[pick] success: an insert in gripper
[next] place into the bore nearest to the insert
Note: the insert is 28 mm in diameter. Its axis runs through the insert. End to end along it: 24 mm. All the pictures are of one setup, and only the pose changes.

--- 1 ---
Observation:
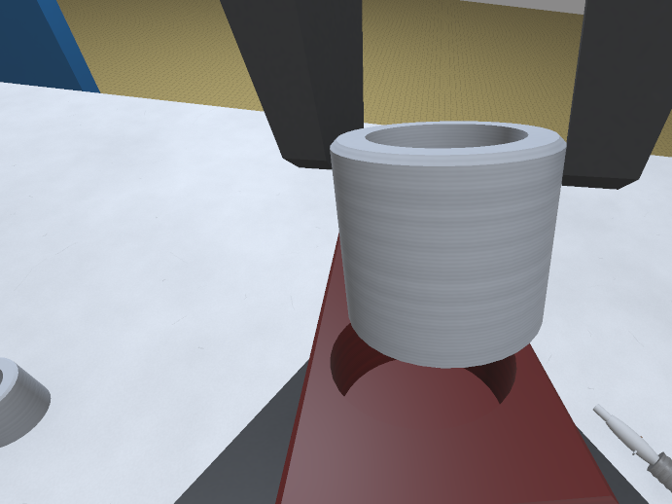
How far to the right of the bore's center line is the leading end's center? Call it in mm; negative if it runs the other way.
2.9
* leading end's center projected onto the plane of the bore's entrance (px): (440, 361)

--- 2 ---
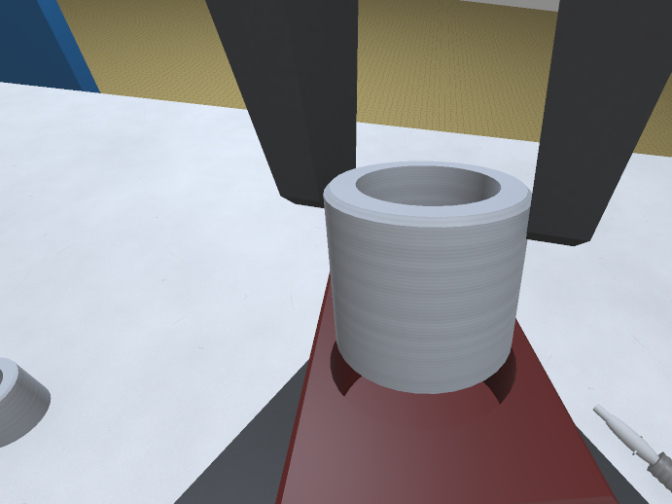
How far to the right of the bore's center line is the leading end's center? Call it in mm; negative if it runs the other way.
0.0
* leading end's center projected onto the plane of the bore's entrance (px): (422, 349)

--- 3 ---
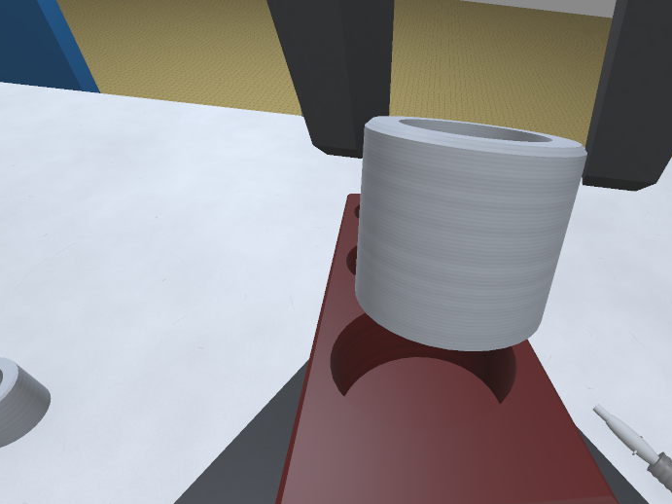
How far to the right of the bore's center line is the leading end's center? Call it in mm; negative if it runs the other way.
3.5
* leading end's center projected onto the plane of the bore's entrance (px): (443, 352)
